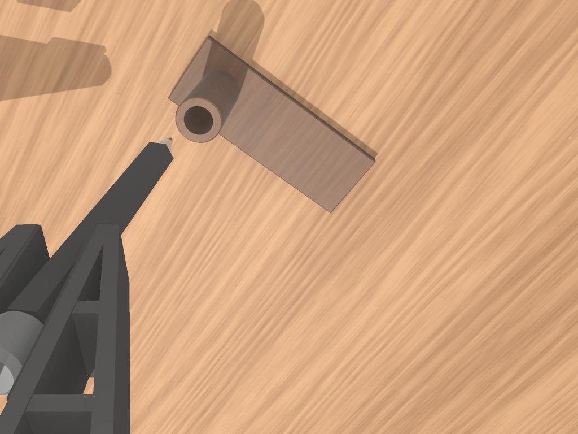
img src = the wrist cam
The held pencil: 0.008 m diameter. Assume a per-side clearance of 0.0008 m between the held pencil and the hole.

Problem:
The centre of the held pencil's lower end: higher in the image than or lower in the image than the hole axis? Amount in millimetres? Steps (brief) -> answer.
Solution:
Leading end at (170, 138), hole at (198, 120)
Gap along the axis ≈ 34.8 mm
Pushed straight in, it lands at (197, 103)
Its miss has a component of 16.8 px up in the image
Scale that way ≈ 3.08 px/mm
Offset = 16.8 / 3.08 = 5.5 mm
Final answer: Higher, 5.5 mm

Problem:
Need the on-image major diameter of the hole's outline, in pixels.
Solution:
30 px

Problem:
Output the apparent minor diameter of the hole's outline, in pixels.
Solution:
28 px

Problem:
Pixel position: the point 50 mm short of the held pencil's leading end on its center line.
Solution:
(105, 223)

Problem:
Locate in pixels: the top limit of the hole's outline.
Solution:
(197, 106)

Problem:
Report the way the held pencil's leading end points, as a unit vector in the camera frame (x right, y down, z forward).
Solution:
[0.07, -0.44, 0.90]

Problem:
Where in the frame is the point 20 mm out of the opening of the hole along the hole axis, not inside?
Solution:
(184, 140)

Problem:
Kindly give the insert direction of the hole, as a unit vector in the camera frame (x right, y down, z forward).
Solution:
[0.07, -0.44, 0.90]

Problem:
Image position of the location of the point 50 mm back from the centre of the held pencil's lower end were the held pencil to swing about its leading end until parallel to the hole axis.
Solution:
(105, 223)

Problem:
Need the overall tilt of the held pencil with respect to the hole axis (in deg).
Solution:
0 degrees
